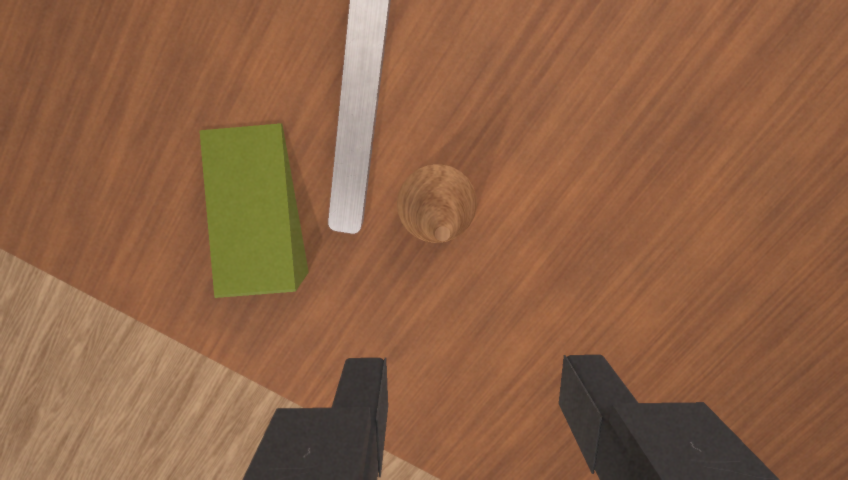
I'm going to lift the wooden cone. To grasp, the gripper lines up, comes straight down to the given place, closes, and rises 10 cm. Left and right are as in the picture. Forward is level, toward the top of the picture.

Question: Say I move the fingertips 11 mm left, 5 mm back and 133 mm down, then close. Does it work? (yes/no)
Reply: no

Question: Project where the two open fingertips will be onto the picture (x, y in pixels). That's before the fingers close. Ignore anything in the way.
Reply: (385, 255) and (473, 254)
